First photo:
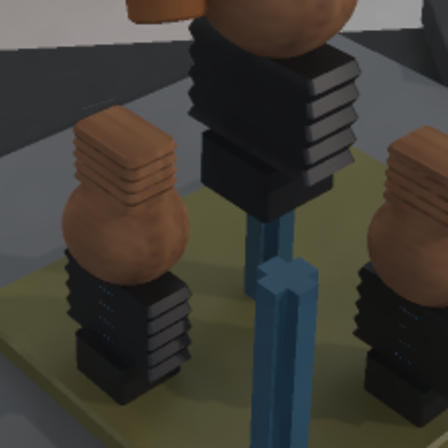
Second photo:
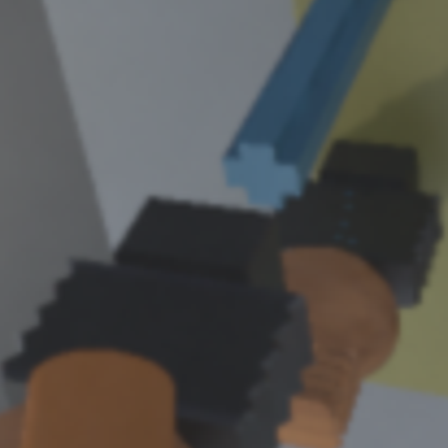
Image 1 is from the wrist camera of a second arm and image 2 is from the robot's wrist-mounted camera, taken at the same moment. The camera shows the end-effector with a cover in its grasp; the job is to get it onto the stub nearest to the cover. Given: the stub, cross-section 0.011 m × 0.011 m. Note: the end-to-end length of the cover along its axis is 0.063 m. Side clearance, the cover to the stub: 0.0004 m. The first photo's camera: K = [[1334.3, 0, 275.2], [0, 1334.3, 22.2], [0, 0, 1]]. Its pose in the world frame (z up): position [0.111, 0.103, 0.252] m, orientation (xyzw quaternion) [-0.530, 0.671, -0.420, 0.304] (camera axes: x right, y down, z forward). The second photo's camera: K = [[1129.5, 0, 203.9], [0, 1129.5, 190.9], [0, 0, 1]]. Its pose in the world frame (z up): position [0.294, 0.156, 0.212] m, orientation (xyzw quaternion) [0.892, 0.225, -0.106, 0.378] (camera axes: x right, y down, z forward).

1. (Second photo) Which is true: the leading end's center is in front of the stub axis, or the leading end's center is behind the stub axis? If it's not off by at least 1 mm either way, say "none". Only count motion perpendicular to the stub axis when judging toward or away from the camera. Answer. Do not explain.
in front

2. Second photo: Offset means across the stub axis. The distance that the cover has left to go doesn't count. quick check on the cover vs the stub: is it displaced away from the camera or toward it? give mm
toward the camera, 4.7 mm
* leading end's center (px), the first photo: (266, 185)
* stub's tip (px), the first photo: (287, 275)
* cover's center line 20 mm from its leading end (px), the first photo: (271, 86)
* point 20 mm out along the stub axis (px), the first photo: (292, 184)
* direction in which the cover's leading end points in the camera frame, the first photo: [-0.04, 0.89, 0.46]
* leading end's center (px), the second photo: (219, 254)
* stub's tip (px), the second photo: (260, 176)
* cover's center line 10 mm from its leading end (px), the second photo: (189, 310)
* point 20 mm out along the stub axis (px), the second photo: (209, 273)
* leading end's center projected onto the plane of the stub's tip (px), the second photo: (271, 154)
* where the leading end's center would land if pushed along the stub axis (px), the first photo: (262, 279)
